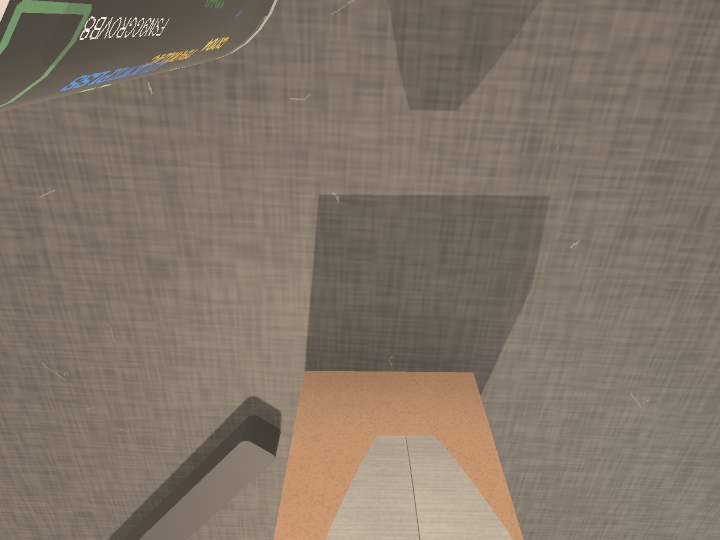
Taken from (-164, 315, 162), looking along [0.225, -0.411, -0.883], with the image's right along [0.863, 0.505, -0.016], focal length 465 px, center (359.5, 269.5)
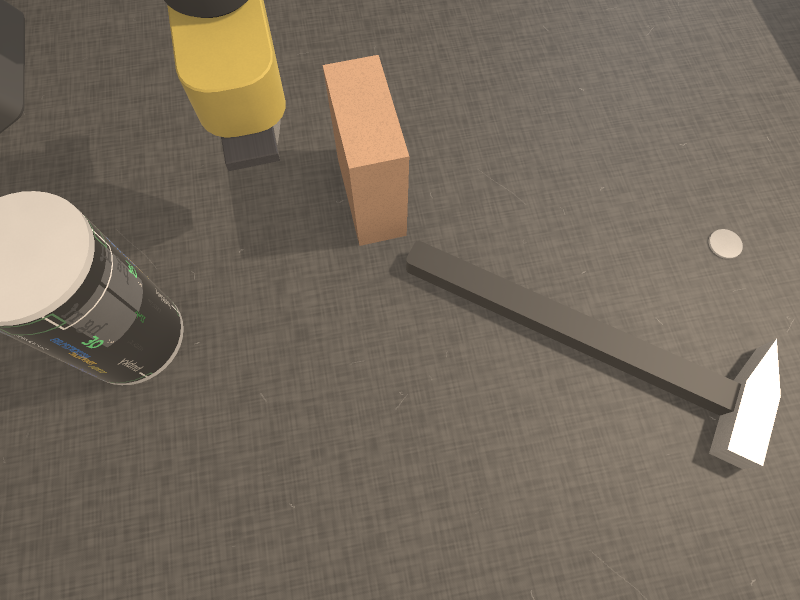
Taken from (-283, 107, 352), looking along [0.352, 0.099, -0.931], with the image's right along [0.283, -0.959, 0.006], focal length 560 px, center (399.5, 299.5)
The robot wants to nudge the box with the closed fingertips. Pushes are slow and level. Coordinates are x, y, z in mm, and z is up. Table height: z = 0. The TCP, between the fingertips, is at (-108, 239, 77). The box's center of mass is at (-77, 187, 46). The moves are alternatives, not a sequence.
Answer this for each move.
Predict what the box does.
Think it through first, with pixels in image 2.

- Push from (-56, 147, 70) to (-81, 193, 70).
Center of mass: (368, 157)
Path: (438, 122) to (355, 136)
The push is 70 mm up, and the edge of the base is 17 mm past the center of mass.
Tipping takes table friction over about 0.2, and most tables have more.
Answer: It starts to tip over.

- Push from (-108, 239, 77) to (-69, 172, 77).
Center of mass: (368, 157)
Path: (266, 146) to (393, 121)
The push is 77 mm up, and the edge of the base is 17 mm past the center of mass.
Tipping takes table friction over about 0.2, and most tables have more.
Answer: It starts to tip over.
